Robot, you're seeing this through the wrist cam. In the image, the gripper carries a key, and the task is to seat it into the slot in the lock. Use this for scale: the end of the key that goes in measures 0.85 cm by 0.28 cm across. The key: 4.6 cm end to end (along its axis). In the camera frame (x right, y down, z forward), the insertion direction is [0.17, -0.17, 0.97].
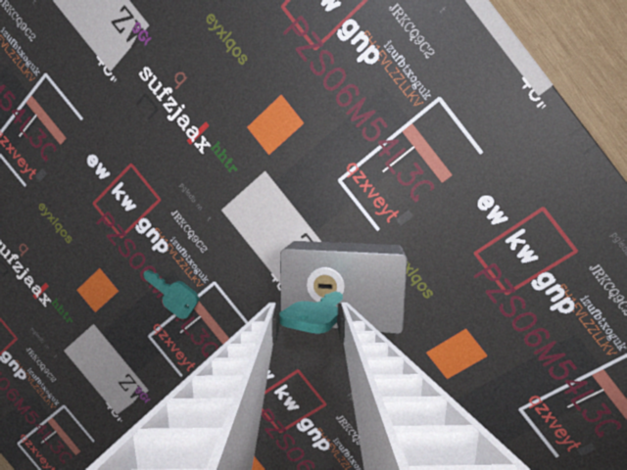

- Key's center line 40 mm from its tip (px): (305, 320)
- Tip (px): (337, 293)
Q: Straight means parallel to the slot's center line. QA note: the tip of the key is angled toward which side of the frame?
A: Right
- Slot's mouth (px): (325, 286)
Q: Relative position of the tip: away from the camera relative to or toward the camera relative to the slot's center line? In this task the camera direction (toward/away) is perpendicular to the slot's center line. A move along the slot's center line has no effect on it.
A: Toward
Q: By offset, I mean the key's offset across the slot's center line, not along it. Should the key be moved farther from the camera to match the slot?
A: Yes
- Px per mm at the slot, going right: 1.7
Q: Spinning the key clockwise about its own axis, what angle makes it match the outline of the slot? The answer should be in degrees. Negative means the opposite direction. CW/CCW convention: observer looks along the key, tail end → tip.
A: 0.0
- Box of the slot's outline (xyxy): [317, 283, 332, 289]
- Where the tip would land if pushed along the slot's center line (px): (339, 286)
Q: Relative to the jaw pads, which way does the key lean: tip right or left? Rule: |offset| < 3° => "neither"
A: Right
